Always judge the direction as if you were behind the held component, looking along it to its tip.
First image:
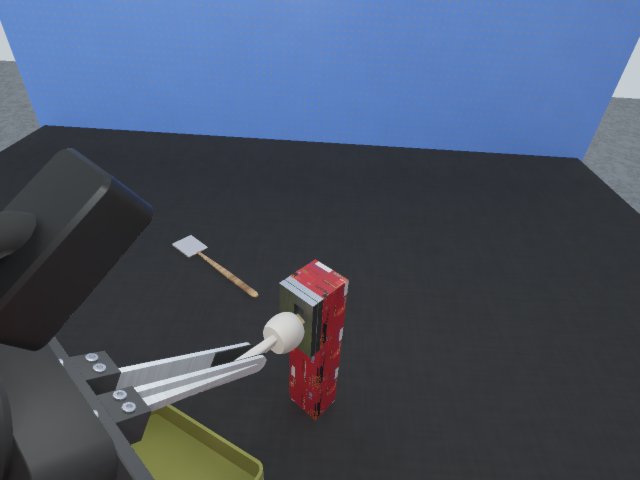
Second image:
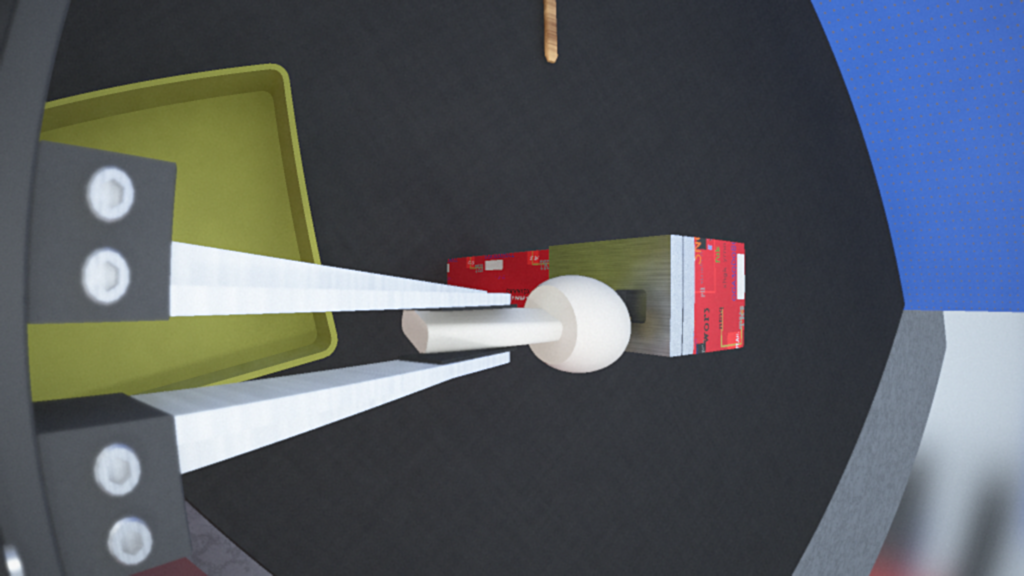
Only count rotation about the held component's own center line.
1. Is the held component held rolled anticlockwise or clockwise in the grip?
Clockwise

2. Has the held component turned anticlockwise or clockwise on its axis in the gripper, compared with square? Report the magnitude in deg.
21.7° clockwise
